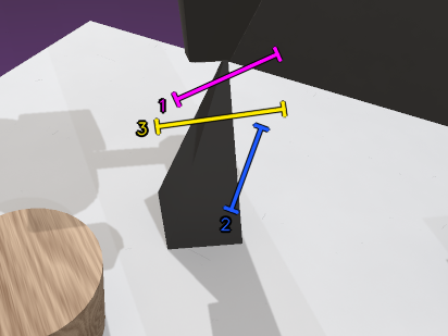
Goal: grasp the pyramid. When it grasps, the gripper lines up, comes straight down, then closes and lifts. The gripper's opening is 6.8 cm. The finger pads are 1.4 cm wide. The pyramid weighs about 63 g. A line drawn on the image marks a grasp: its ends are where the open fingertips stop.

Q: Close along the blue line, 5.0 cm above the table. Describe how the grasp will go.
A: It slips out as the fingers close.
